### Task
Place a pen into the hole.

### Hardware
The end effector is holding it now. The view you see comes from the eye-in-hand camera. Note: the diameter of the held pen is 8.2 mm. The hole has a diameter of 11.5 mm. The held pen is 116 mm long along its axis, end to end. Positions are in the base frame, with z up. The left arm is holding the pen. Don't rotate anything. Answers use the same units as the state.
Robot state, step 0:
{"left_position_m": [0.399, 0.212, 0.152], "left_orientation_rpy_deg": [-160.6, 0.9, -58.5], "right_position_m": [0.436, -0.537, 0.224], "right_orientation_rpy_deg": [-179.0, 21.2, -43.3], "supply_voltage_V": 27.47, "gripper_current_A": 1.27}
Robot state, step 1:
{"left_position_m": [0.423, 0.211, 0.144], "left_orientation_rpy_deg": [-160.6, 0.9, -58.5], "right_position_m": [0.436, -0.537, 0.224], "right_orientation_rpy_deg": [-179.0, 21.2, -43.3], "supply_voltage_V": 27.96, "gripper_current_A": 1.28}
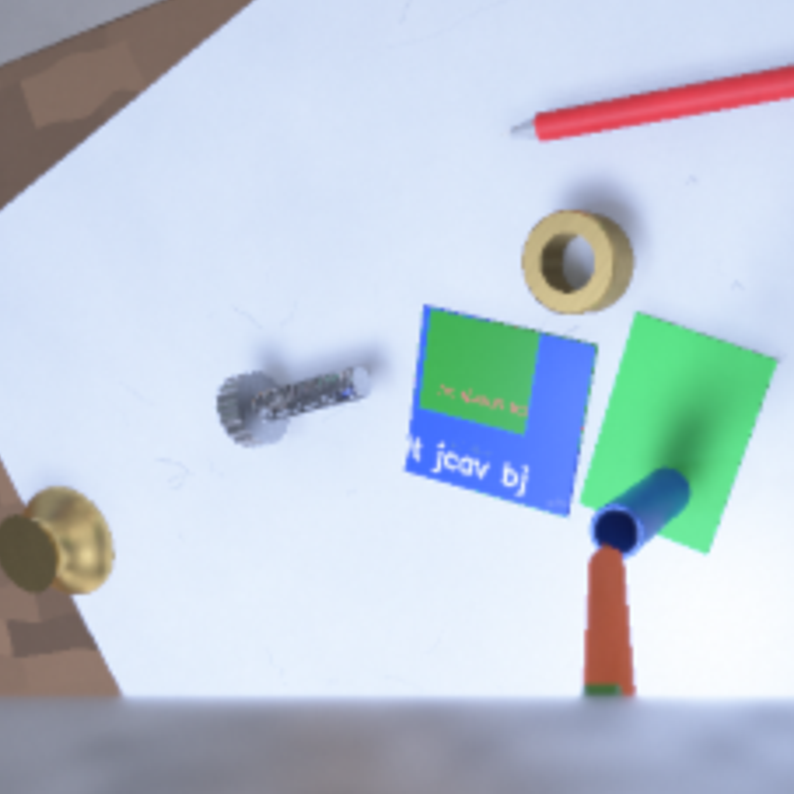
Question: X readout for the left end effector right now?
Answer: 0.423 m

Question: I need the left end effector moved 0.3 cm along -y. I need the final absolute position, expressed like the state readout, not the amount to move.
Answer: [0.423, 0.208, 0.144]

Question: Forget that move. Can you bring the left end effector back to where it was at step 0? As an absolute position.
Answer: [0.399, 0.212, 0.152]
